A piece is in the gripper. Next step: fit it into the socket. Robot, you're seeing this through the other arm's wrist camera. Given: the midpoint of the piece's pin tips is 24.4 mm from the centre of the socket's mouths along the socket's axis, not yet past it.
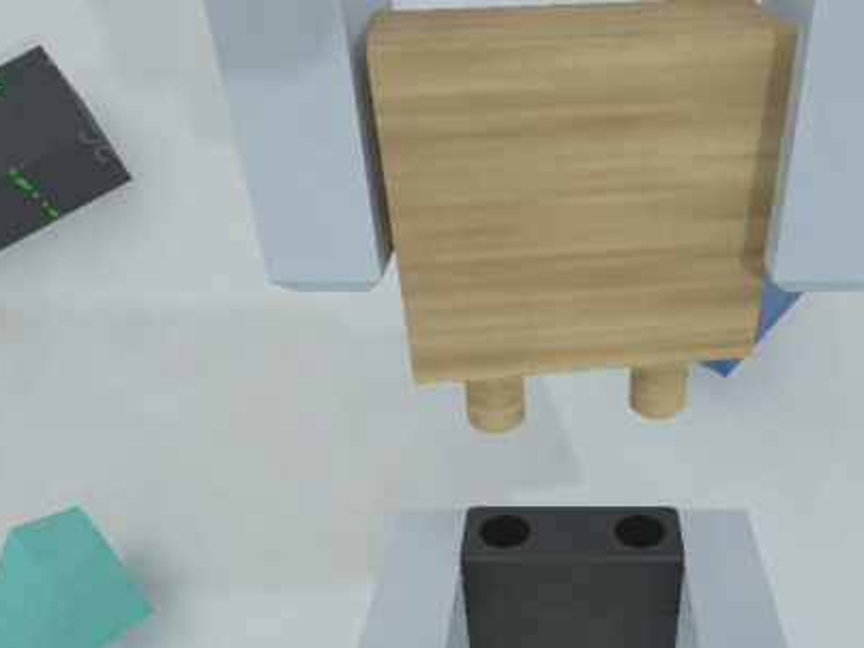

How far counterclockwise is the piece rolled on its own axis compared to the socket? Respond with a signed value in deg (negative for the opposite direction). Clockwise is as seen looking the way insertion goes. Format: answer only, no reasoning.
8.2
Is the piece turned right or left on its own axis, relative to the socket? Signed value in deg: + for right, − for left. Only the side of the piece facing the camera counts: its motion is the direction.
8.2
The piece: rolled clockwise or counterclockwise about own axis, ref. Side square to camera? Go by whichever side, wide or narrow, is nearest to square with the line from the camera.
Counterclockwise
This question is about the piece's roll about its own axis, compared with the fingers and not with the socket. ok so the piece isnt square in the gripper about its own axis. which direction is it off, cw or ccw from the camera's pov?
ccw
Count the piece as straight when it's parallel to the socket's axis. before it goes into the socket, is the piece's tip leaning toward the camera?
no
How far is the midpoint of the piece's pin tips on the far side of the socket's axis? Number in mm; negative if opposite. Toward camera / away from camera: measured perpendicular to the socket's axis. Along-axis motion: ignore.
-7.1
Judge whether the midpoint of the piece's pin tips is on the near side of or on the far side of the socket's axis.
Near side
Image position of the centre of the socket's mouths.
[572, 531]
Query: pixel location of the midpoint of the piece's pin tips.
[577, 413]
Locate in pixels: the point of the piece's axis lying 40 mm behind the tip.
[576, 47]
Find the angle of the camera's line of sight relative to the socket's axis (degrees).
50.2°
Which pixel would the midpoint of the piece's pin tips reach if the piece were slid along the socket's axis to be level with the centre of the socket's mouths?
[576, 563]
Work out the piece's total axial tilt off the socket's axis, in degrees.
2.2°
